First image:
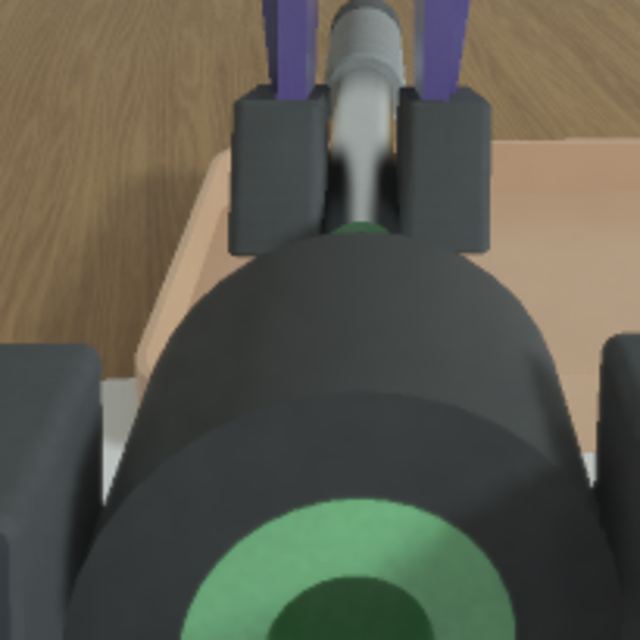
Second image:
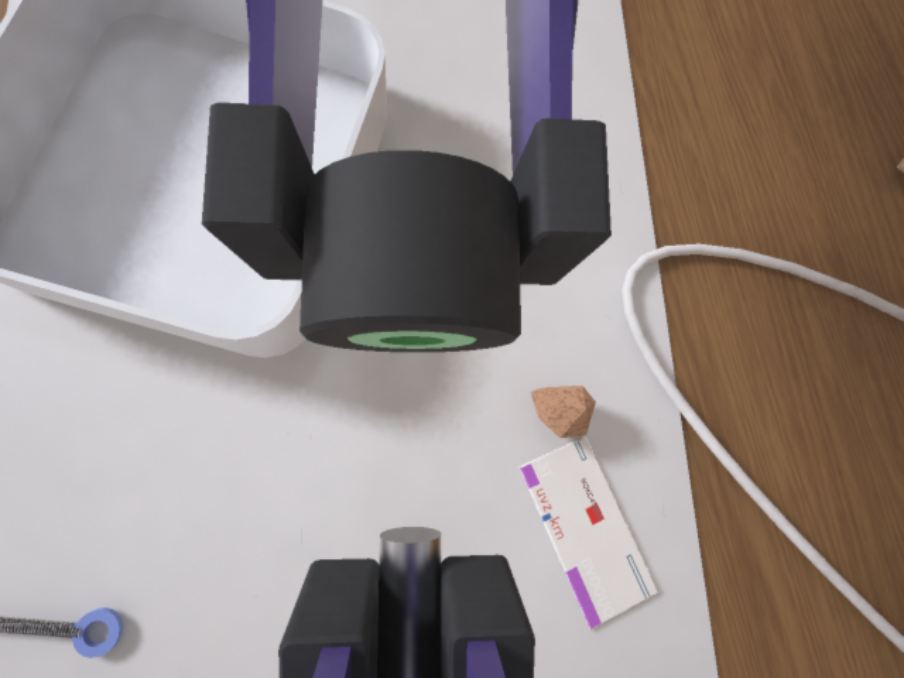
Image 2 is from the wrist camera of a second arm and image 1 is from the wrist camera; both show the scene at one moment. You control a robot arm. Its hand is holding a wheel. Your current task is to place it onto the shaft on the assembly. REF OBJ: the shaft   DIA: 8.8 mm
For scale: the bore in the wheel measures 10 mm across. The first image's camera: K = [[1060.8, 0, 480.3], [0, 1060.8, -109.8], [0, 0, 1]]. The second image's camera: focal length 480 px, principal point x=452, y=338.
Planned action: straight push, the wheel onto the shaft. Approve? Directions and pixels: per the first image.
Yes. It's lined up and straight, so push it straight on.
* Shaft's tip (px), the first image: x=359, y=261
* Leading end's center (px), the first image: x=355, y=426
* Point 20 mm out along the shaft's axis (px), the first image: x=357, y=370
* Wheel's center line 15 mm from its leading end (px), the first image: x=352, y=569
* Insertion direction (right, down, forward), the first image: [-0.10, -0.12, 0.99]
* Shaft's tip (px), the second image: x=410, y=534
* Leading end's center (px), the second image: x=412, y=341
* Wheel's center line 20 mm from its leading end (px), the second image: x=413, y=214
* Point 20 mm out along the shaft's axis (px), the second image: x=412, y=393
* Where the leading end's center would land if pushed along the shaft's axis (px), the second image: x=410, y=534
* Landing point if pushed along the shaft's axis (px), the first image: x=359, y=261
